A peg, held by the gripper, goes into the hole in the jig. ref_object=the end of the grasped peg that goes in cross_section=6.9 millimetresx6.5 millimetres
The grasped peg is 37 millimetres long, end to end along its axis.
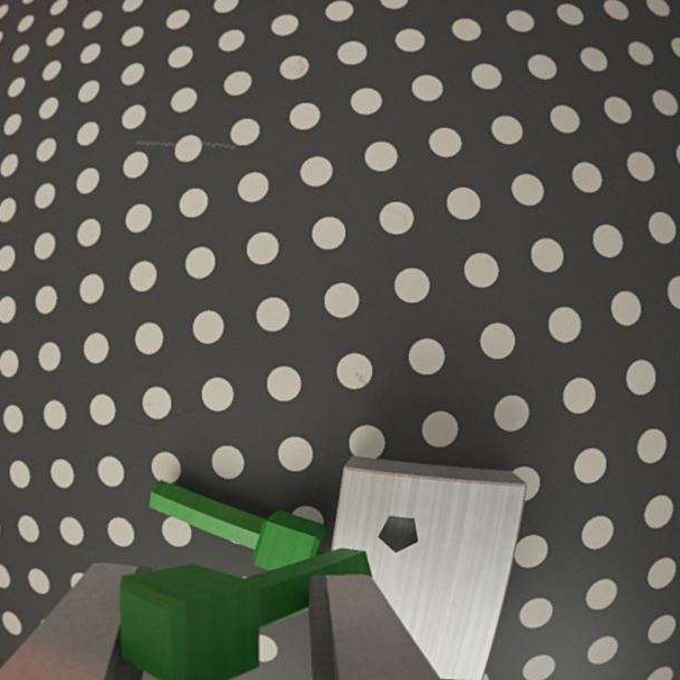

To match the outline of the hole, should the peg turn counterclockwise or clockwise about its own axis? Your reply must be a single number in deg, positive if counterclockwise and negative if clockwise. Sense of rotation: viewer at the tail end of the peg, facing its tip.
-9
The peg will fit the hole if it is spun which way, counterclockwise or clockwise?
clockwise
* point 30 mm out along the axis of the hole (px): (393, 597)
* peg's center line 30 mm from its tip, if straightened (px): (317, 666)
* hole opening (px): (399, 533)
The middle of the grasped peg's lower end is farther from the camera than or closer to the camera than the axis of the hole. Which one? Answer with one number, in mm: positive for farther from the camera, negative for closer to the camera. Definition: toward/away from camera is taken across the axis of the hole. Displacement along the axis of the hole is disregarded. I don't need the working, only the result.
1.4
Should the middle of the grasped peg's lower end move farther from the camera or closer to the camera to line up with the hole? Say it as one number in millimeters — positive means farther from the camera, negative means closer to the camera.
-1.4
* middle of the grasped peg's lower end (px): (352, 567)
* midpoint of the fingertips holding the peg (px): (231, 584)
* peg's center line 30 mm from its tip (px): (201, 621)
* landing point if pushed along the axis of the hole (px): (363, 535)
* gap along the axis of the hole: 17.8 mm
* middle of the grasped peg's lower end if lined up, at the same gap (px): (396, 565)
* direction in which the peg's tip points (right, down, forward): [0.63, 0.24, 0.74]
